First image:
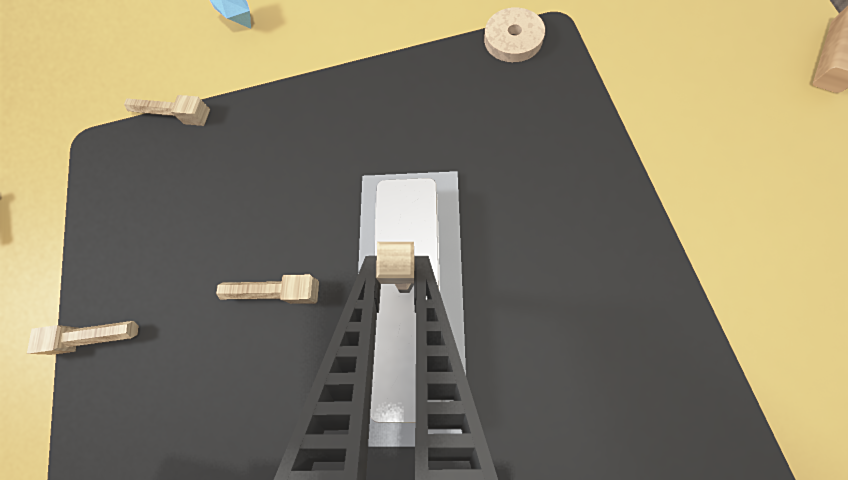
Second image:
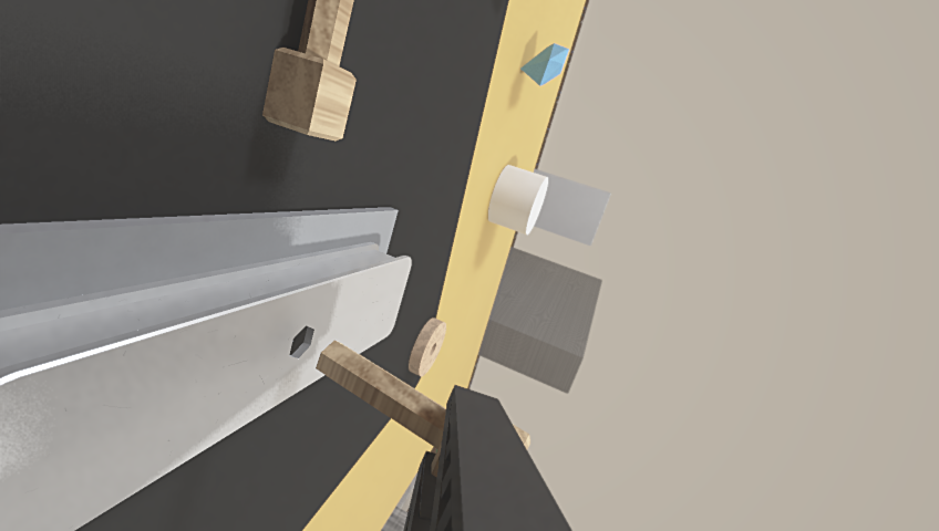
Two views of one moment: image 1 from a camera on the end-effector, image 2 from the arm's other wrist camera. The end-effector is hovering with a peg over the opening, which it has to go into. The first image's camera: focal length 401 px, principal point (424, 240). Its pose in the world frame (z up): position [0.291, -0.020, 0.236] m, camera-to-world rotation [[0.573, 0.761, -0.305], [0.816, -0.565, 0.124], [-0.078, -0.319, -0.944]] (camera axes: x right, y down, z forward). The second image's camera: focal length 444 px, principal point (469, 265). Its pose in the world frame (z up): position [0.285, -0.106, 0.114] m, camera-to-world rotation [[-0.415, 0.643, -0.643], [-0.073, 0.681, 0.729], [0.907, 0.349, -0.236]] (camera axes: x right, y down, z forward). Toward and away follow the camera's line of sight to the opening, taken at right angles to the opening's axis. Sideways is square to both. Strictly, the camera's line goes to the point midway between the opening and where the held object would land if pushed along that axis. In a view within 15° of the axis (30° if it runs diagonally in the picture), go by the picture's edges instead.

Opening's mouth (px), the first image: (404, 284)
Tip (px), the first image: (402, 281)
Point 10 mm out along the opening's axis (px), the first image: (401, 279)
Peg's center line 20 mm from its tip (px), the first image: (400, 273)
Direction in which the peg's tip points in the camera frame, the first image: [0.00, 0.25, 0.97]
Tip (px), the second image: (329, 355)
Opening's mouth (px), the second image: (302, 342)
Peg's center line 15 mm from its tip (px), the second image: (381, 389)
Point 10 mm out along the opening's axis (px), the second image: (338, 359)
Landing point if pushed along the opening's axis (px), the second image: (301, 342)
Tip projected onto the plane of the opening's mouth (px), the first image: (404, 284)

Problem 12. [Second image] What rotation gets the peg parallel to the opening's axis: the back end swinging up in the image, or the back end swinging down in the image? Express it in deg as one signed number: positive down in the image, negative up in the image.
-6

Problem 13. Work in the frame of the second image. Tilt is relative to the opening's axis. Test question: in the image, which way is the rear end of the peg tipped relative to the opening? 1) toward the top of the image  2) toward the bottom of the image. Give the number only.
2

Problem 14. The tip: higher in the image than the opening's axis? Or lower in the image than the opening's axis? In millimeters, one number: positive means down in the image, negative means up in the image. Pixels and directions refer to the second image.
0.1

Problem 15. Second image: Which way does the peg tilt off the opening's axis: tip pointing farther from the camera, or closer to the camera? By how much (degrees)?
1° farther

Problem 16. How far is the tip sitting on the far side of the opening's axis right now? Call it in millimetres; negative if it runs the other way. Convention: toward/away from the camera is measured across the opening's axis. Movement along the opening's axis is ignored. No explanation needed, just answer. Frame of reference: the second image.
0.0
